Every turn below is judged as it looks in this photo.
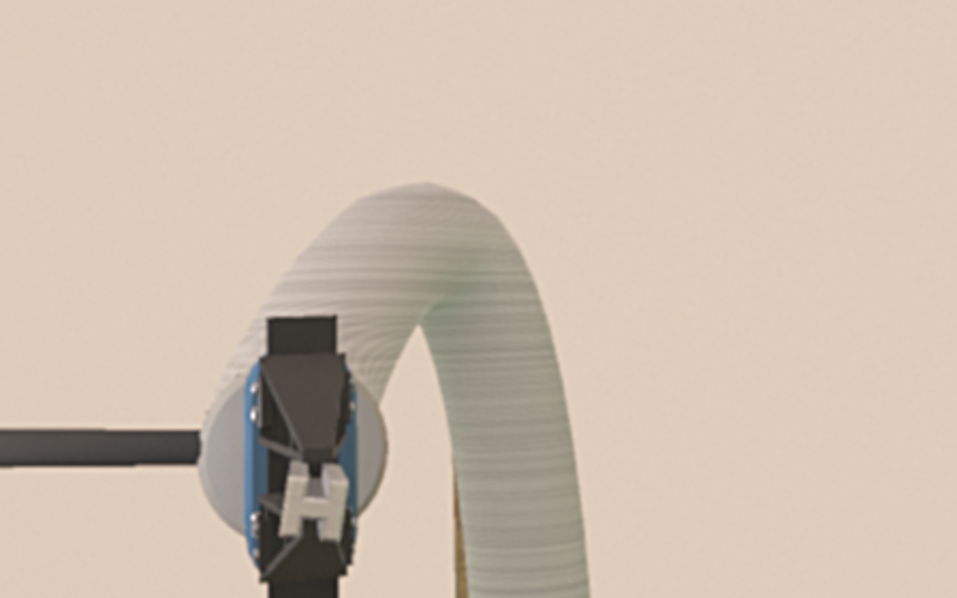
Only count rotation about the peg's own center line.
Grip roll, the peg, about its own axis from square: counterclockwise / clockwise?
Clockwise
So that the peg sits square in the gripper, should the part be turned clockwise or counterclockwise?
Counterclockwise
